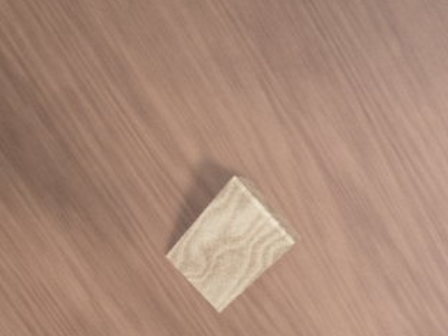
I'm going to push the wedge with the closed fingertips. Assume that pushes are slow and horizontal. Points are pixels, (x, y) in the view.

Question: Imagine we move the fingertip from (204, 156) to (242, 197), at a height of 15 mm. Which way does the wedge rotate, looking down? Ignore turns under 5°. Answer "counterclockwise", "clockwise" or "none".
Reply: clockwise
